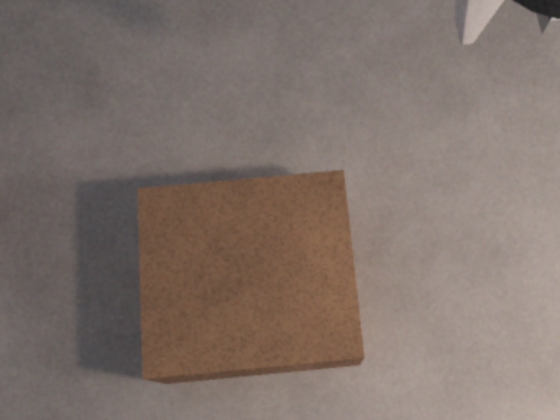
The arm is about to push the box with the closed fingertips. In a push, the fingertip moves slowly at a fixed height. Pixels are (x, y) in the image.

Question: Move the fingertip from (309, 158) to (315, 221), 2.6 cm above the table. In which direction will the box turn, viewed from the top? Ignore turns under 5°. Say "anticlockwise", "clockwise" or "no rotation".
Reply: clockwise
